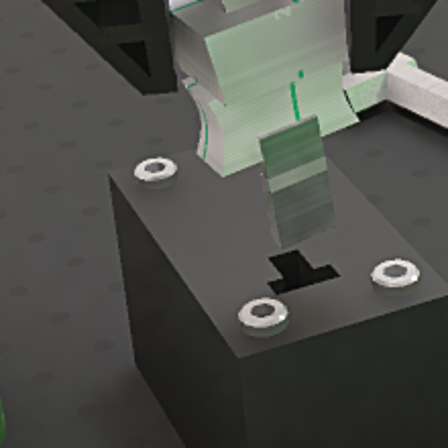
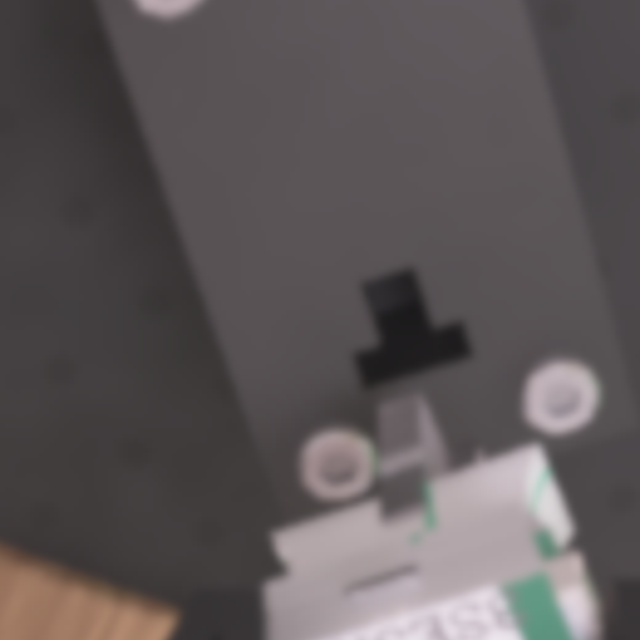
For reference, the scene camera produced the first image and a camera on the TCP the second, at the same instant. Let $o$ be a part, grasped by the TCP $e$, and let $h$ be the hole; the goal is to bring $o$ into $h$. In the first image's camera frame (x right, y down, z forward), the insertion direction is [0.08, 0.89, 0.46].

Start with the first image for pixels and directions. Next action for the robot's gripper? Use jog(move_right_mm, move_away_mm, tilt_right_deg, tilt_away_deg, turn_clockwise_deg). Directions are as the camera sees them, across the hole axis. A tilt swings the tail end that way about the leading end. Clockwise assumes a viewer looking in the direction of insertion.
jog(-0.4, 4.8, 5, 1, 5)
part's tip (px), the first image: (294, 225)
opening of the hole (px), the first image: (295, 269)
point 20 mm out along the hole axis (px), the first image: (282, 131)
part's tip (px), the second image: (417, 439)
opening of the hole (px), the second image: (403, 324)
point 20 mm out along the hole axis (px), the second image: (433, 453)
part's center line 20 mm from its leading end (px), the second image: (425, 595)
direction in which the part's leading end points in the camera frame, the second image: [0.08, -0.29, 0.95]
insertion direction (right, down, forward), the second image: [0.00, -0.27, 0.96]
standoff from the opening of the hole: 9 mm
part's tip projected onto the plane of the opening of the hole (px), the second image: (404, 380)
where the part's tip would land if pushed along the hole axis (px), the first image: (300, 289)
